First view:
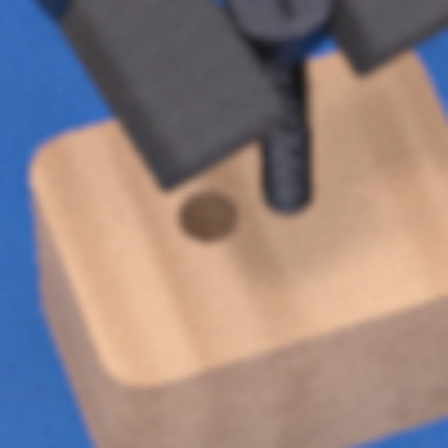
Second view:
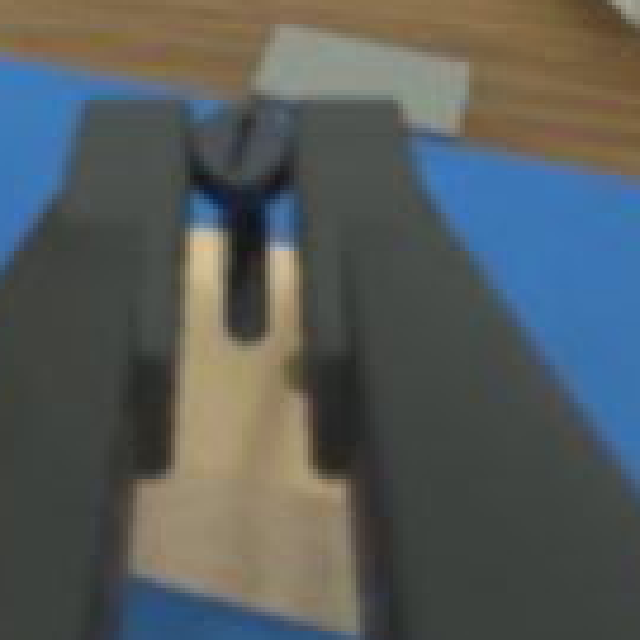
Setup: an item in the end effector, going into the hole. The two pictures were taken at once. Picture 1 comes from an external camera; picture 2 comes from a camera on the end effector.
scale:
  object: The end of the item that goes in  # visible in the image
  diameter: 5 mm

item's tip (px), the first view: [288, 195]
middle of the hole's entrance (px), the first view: [208, 216]
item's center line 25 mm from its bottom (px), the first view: [279, 26]
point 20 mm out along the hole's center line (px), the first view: [205, 100]
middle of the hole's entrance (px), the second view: [308, 371]
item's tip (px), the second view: [247, 325]
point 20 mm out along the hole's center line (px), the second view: [314, 242]
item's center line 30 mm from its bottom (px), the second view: [241, 142]
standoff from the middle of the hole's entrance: 2.7 mm
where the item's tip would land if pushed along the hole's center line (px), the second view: [247, 341]
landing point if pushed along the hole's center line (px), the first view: [288, 210]
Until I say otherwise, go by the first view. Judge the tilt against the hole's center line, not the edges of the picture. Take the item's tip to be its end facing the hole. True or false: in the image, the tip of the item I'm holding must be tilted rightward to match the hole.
False
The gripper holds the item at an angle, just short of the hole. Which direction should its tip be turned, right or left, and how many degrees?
Left, 1.8 degrees
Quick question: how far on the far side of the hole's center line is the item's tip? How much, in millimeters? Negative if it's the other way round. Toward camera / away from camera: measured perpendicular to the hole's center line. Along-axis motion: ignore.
0.6
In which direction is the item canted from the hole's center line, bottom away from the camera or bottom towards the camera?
towards
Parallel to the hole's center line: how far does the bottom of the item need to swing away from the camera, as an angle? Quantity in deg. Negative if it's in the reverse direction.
4.9
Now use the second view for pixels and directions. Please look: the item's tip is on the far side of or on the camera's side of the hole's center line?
far side
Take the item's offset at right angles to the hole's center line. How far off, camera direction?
3.4 mm too far from the camera.
